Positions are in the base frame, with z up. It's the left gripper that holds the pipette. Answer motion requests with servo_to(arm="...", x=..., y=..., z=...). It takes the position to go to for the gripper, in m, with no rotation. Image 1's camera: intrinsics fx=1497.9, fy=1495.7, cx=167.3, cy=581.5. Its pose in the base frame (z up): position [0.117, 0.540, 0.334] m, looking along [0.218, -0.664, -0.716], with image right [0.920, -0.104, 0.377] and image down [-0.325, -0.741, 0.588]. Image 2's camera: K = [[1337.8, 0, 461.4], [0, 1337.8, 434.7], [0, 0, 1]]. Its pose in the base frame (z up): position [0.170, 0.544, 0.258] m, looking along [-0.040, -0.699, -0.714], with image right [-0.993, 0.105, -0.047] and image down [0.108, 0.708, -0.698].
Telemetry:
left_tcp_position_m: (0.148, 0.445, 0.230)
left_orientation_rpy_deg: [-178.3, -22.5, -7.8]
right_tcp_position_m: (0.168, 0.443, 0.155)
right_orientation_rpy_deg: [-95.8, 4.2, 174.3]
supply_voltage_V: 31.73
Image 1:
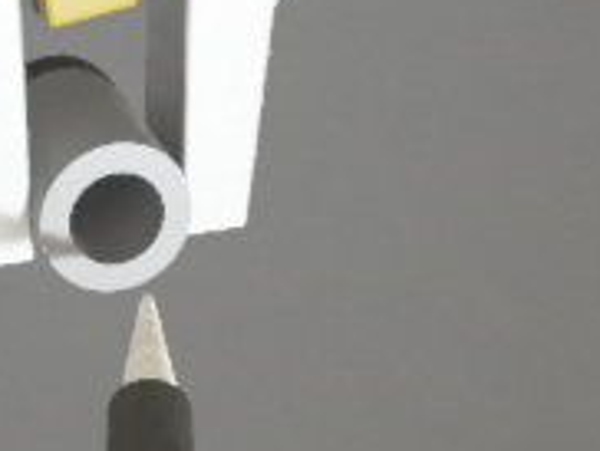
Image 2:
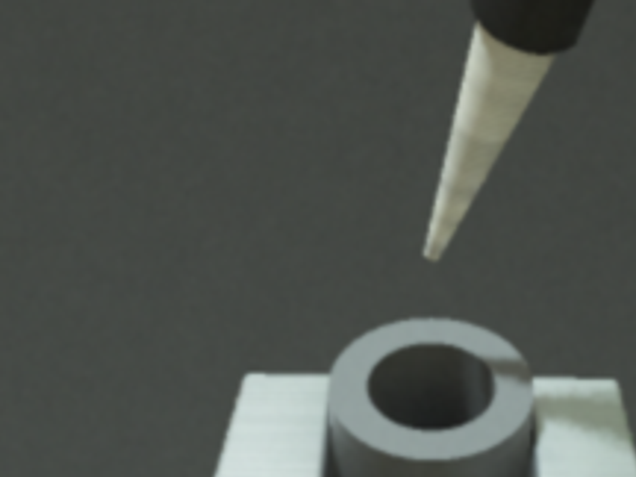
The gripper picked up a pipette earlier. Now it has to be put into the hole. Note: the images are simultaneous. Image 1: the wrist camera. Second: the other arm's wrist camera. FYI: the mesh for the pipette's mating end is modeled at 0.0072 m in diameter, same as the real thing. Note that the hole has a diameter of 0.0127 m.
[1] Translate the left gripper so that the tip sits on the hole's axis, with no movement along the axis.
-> servo_to(arm="left", x=0.148, y=0.450, z=0.230)
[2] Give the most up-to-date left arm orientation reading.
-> [-178.3, -22.5, -7.8]
